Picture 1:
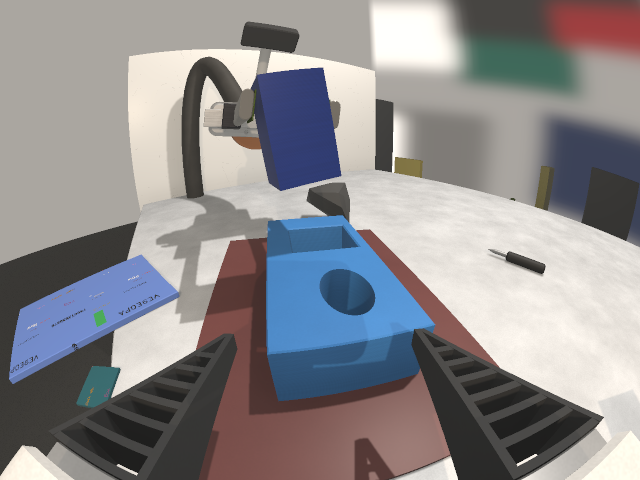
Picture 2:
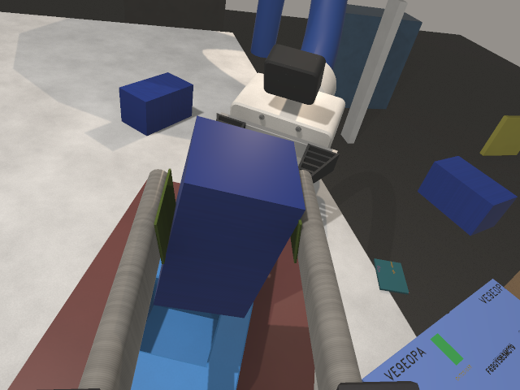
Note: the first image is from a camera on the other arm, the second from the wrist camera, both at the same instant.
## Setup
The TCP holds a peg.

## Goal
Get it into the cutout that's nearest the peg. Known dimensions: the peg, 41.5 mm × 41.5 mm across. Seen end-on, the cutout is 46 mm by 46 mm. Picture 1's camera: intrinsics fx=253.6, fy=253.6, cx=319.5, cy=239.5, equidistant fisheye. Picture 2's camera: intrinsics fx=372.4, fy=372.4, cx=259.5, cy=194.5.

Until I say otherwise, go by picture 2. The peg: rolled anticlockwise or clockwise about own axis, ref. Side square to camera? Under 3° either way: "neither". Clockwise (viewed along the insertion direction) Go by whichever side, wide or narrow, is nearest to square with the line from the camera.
anticlockwise
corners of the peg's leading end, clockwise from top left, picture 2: (167,234), (244,248), (244,318), (153,304)
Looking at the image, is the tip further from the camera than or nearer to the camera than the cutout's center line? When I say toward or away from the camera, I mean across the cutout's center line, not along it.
nearer
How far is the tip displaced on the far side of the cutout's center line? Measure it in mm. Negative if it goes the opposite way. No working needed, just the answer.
-3
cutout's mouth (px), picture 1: (320,236)
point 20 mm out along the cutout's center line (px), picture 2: (178,296)
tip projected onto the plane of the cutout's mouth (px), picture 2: (198,322)
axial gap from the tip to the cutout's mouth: 44 mm
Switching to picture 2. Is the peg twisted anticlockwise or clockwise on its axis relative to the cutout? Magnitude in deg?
anticlockwise, 11°
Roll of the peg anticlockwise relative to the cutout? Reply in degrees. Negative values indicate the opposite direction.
11
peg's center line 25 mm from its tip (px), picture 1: (295,144)
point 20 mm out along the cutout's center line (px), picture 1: (320,211)
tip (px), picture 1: (302,179)
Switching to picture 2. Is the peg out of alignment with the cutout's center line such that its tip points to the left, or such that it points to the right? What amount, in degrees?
left, 9°
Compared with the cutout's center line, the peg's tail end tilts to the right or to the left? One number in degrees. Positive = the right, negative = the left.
9
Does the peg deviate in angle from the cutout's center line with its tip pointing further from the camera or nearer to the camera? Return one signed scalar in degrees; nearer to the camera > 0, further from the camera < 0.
-2
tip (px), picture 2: (203,273)
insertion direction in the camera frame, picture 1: [0.02, 0.92, 0.39]
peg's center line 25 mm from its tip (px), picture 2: (216,241)
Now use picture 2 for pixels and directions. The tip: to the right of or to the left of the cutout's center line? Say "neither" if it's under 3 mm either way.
right
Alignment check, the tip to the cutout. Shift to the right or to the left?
left
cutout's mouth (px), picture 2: (177,316)
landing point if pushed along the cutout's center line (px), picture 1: (304,237)
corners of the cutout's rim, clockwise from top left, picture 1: (288,228), (342,224), (359,246), (293,252)
